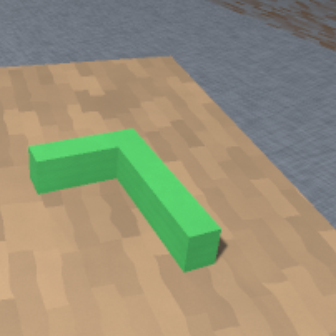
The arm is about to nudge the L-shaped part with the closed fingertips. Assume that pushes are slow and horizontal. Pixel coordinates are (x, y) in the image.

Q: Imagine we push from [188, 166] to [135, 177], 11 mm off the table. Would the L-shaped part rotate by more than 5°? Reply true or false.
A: false
